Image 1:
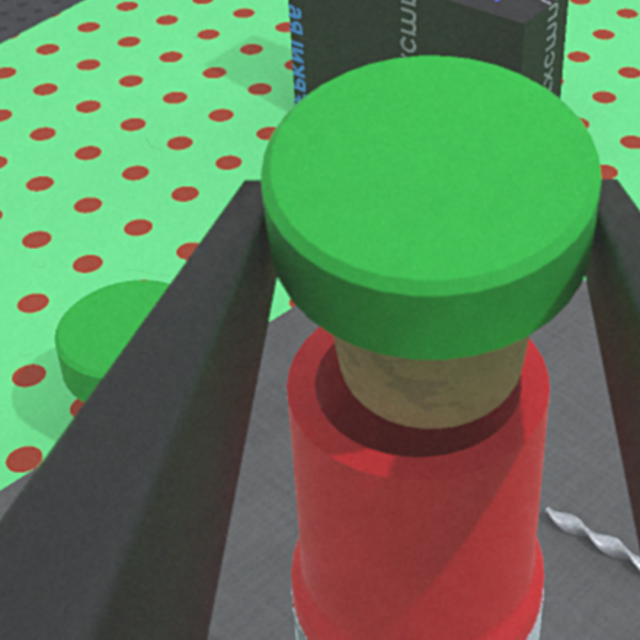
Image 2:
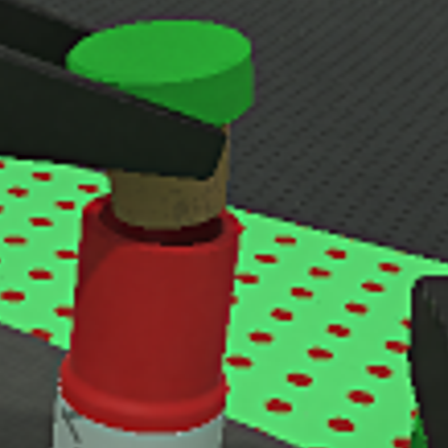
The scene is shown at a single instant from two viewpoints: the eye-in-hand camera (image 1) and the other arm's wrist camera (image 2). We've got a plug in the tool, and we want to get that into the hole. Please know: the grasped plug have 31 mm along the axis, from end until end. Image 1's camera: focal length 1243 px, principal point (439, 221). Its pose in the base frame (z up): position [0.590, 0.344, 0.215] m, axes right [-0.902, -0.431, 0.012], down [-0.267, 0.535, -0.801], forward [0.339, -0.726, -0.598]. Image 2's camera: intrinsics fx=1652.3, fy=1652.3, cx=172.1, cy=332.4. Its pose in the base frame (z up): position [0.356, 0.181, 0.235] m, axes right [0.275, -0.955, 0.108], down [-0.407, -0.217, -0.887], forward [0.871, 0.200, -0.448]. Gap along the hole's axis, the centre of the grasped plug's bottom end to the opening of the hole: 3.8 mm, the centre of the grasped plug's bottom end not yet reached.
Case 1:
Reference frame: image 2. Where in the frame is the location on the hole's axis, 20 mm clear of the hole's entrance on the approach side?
(173, 120)
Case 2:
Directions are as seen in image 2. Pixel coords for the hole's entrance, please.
(162, 220)
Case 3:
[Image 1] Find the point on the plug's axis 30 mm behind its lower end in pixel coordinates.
(431, 163)
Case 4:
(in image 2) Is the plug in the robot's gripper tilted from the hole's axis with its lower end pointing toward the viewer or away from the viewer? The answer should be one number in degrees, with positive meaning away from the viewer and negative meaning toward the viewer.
2
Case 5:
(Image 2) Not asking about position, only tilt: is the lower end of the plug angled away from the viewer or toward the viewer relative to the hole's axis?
away
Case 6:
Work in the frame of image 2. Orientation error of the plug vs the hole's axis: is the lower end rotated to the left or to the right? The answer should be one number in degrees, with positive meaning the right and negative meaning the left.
10
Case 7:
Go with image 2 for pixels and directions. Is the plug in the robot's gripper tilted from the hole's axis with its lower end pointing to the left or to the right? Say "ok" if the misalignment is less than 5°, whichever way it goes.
right
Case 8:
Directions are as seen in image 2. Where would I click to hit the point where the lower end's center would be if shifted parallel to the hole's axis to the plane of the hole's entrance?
(167, 223)
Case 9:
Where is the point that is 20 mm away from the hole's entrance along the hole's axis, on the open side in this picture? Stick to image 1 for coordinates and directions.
(419, 243)
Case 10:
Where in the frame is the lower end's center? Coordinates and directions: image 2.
(169, 204)
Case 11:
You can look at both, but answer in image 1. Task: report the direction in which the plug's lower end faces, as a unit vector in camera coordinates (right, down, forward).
[0.00, 0.68, 0.73]
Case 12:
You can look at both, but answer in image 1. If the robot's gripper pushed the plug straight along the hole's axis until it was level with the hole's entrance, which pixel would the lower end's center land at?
(431, 374)
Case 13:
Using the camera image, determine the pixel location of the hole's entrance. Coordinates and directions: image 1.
(418, 379)
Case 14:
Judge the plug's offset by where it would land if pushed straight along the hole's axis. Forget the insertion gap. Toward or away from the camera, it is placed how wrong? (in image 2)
Too much toward the camera
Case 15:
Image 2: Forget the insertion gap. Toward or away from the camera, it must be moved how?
Away from the camera
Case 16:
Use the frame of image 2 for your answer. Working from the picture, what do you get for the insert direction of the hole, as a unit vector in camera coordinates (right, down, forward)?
[-0.11, 0.89, 0.45]
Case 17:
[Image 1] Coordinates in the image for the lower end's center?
(431, 350)
